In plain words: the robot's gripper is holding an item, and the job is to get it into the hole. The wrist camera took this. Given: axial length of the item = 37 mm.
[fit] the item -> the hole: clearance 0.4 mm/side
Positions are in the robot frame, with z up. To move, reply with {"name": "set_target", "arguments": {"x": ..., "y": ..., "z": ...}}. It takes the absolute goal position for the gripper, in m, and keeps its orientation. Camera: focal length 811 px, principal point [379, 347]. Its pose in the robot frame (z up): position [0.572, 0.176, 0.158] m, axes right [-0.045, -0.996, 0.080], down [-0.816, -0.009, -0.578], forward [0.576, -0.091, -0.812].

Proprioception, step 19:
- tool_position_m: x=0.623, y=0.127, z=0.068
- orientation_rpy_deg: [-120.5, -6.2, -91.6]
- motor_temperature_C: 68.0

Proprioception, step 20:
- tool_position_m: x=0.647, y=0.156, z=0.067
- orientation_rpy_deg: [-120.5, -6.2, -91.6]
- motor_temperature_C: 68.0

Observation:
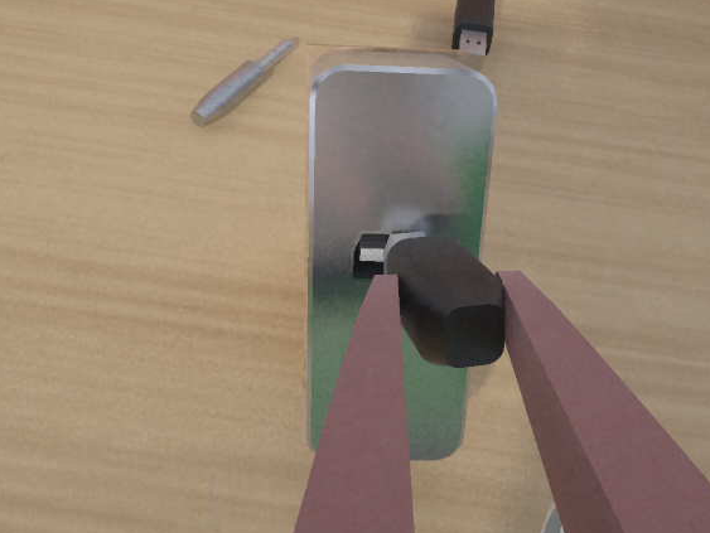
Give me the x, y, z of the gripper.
x=0.647, y=0.156, z=0.067

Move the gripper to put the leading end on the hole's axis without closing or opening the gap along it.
{"name": "set_target", "arguments": {"x": 0.646, "y": 0.160, "z": 0.066}}

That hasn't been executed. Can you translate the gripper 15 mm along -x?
{"name": "set_target", "arguments": {"x": 0.632, "y": 0.156, "z": 0.067}}

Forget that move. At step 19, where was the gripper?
x=0.623, y=0.127, z=0.068
